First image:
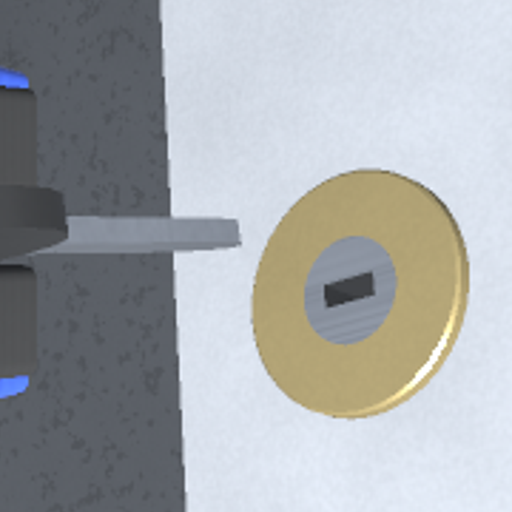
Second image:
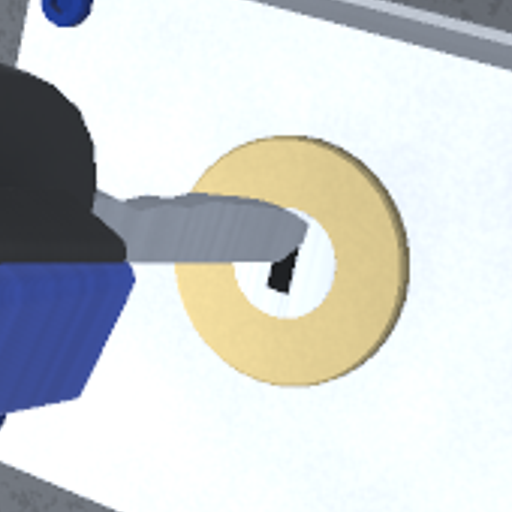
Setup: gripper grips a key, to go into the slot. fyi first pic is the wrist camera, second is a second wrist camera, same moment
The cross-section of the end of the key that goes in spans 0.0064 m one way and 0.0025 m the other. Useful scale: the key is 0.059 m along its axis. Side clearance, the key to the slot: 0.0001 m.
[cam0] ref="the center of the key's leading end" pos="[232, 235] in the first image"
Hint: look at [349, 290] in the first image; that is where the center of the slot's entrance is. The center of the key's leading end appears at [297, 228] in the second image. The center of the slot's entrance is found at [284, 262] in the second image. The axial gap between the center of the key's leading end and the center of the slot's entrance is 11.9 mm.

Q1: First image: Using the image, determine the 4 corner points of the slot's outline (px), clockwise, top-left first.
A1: [323, 285], [372, 270], [375, 294], [325, 308]
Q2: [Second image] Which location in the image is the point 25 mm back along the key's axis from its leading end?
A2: [132, 226]
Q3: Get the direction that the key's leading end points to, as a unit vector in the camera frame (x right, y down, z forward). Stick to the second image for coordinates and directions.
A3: [0.63, 0.00, 0.78]
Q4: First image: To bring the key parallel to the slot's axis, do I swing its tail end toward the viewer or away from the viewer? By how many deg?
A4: away, 6 deg
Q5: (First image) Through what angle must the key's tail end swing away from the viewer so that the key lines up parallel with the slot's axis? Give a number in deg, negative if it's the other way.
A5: 6
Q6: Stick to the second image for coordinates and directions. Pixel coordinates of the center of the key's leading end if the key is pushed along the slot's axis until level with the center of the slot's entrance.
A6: [341, 218]
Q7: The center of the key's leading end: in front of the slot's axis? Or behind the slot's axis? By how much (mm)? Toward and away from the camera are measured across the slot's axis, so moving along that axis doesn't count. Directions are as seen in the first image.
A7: behind, 8.5 mm
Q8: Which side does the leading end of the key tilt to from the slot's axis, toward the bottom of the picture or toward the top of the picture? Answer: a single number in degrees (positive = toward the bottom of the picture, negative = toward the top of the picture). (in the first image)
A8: -12
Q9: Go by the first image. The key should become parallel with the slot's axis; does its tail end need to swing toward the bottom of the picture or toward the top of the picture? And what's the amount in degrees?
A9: up, 12 deg
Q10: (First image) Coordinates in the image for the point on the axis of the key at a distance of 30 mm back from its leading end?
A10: [39, 236]
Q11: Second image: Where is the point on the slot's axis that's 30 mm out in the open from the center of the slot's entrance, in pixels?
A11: [152, 295]
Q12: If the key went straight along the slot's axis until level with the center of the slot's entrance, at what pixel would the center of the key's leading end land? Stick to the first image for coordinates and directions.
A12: [296, 259]
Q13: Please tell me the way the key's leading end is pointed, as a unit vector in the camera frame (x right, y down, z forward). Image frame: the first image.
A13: [0.63, 0.00, 0.78]
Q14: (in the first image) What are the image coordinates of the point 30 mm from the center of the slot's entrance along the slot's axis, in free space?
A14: [174, 226]
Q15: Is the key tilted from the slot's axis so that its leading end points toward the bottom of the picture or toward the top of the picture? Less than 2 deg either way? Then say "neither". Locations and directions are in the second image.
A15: down
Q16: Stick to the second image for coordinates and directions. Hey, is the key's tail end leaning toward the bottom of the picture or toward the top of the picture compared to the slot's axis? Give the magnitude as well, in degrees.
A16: up, 8 deg
